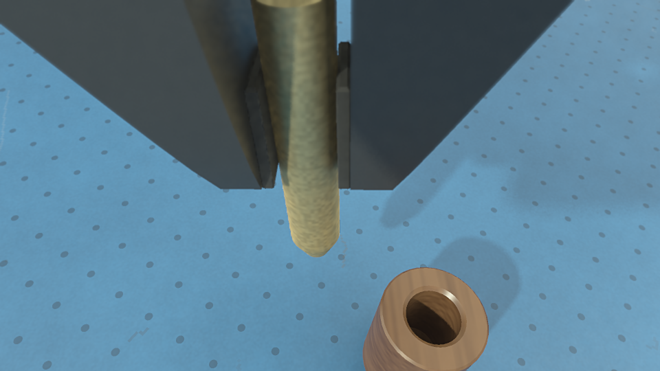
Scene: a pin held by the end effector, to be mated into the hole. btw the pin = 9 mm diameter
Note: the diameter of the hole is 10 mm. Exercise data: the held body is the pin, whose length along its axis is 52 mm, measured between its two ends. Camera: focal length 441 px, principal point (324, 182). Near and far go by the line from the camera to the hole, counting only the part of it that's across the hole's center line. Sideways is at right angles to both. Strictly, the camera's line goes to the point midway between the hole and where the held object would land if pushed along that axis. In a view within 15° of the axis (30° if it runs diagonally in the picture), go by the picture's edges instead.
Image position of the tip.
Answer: (316, 246)
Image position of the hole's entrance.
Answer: (434, 315)
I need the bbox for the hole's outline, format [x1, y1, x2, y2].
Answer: [406, 289, 462, 343]
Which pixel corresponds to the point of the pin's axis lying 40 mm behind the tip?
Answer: (301, 78)
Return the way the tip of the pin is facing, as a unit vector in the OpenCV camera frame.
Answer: [0.03, 0.63, 0.78]
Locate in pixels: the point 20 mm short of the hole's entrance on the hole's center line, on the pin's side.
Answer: (470, 259)
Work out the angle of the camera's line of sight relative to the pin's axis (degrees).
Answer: 31°
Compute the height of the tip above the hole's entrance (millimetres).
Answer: 0.4 mm
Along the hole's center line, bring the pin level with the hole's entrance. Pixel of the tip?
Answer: (316, 247)
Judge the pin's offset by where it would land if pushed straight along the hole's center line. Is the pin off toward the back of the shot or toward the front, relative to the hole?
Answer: Toward the back
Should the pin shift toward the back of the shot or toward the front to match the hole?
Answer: Toward the front
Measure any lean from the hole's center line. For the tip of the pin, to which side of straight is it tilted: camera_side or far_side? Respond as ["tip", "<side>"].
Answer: ["tip", "far_side"]
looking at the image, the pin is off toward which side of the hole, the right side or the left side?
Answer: the left side
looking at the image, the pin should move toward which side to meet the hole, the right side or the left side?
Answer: the right side
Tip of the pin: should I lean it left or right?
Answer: Left.
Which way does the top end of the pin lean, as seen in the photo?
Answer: Left
